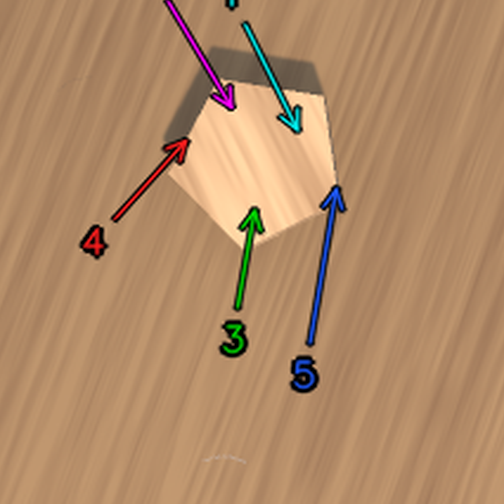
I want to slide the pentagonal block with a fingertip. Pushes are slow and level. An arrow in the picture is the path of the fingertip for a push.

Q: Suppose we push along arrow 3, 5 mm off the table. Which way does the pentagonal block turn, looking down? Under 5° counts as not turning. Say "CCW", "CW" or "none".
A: none

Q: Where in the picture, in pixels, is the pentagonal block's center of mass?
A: (261, 161)

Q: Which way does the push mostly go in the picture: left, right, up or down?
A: up

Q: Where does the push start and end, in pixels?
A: From (237, 307) to (254, 210)
